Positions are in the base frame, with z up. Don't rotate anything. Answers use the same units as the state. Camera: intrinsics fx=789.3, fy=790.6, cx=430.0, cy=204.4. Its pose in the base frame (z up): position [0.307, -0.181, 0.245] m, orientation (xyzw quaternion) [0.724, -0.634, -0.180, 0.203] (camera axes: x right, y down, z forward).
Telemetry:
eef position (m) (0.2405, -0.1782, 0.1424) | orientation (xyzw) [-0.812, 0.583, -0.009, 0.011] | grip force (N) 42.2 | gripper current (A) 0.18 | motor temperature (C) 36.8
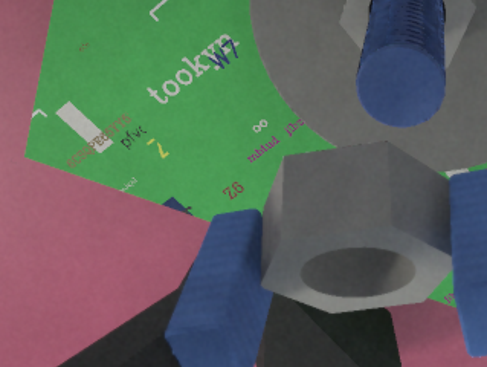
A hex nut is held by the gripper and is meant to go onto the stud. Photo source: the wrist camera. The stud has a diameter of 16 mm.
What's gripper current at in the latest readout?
0.18 A

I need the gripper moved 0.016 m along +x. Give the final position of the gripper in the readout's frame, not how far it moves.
(0.2565, -0.1782, 0.1424)
